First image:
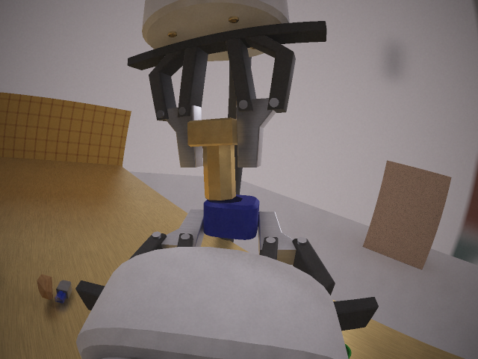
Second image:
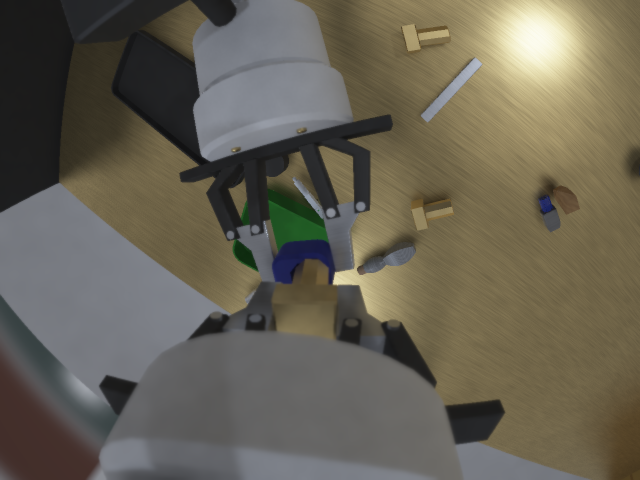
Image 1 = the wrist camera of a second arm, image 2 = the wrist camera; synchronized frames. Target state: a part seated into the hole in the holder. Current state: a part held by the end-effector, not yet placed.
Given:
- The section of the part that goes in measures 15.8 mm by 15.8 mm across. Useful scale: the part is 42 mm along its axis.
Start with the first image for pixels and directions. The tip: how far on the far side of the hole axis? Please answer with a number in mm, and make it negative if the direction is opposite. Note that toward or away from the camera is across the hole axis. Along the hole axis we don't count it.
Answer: -1.9

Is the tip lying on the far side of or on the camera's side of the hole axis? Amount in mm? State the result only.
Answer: camera's side, 1.9 mm

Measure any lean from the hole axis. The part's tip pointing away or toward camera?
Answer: toward

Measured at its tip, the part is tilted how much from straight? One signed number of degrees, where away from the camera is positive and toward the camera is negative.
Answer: -2°

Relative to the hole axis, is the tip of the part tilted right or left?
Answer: right
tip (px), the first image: (220, 198)
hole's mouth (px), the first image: (227, 198)
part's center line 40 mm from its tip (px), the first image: (217, 124)
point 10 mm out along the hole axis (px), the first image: (228, 181)
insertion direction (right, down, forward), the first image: [-0.04, 0.98, 0.18]
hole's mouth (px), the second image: (306, 277)
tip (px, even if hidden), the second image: (312, 272)
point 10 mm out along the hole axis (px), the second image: (303, 287)
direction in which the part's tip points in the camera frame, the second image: [0.05, -0.41, 0.91]
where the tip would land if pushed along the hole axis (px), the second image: (312, 272)
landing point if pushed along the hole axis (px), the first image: (220, 199)
